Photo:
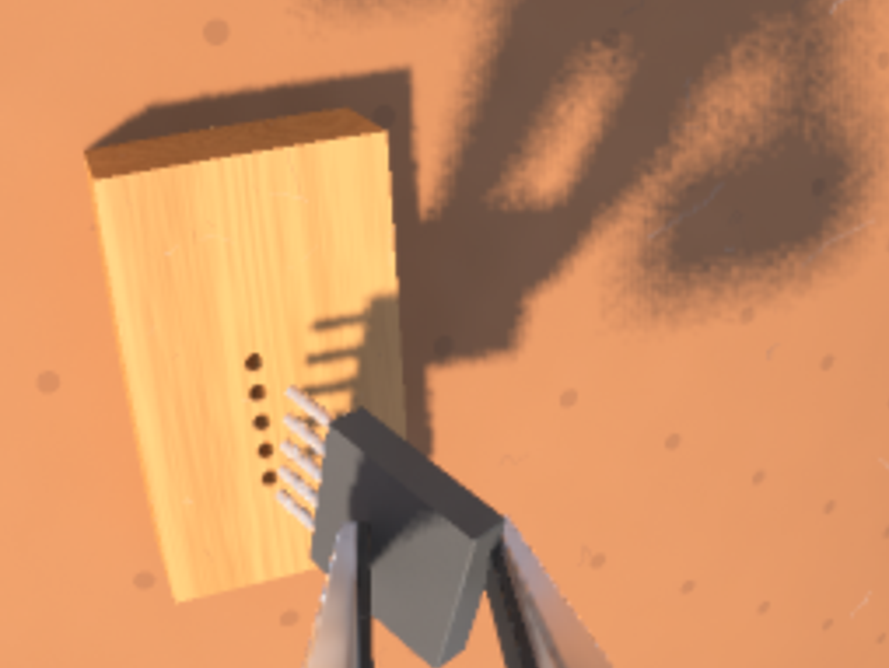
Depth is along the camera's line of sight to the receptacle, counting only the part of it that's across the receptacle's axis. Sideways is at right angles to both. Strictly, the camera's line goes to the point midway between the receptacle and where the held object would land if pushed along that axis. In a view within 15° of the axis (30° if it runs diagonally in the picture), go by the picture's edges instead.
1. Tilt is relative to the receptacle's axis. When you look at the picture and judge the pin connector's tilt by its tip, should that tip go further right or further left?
The tip should go further right.
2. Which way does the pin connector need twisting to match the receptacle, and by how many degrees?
Counterclockwise, 4°
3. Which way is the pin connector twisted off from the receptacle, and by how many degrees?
Clockwise, 4°
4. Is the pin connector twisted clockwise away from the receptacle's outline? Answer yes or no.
Yes
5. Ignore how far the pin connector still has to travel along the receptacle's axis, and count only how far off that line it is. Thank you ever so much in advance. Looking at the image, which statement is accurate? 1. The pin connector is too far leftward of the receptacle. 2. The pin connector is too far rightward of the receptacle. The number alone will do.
2
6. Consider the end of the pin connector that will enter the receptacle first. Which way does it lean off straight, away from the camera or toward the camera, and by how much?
Toward the camera, 24°
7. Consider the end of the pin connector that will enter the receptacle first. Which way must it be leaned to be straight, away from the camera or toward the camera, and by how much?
Away from the camera, 24°
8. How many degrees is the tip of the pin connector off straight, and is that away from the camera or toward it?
24°, toward the camera
